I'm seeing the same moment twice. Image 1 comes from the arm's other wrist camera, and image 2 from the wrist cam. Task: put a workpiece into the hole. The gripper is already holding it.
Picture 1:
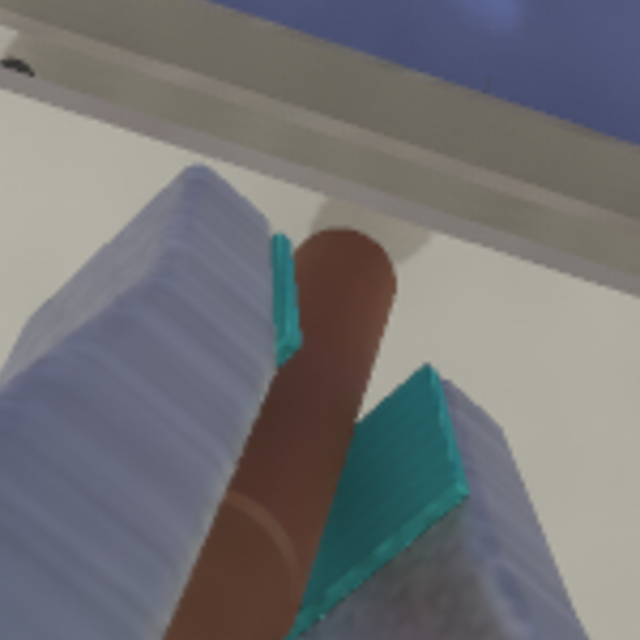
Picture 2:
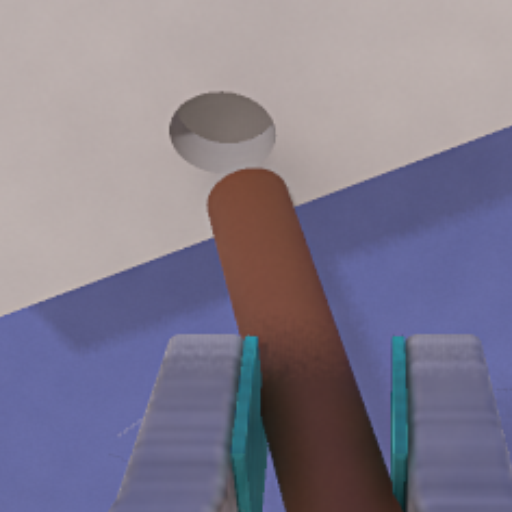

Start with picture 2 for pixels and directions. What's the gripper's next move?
Tilt the workpiece's rear end 14 degrees left and 3 degrees away from the camera, pivoting on its tip. Move the workpiece 0.4 cm left and 0.8 cm towards the camera. Then guide it straight in.

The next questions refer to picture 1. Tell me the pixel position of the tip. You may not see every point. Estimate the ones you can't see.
(342, 280)

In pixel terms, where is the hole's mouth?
(299, 337)

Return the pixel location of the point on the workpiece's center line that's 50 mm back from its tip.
(234, 515)

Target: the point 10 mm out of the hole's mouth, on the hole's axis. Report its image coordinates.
(303, 390)

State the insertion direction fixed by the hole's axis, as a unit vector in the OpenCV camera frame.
[0.01, -0.27, 0.96]

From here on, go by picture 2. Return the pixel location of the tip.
(246, 197)

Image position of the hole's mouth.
(222, 133)

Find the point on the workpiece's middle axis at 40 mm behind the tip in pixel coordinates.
(324, 451)

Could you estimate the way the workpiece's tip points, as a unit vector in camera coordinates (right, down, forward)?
[-0.29, -0.56, 0.78]

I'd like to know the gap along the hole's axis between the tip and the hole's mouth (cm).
0.3 cm

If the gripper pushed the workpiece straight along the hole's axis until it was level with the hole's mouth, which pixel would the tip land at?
(248, 182)

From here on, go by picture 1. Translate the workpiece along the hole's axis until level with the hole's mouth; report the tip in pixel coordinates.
(340, 266)

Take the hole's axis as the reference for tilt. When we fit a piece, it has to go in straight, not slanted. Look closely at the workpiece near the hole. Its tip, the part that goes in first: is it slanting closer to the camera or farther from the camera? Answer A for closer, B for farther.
B

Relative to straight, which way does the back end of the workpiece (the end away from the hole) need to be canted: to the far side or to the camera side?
Far side

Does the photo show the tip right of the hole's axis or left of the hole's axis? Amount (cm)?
Right, 0.5 cm

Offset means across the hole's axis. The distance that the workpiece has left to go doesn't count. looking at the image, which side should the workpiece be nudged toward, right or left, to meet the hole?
left
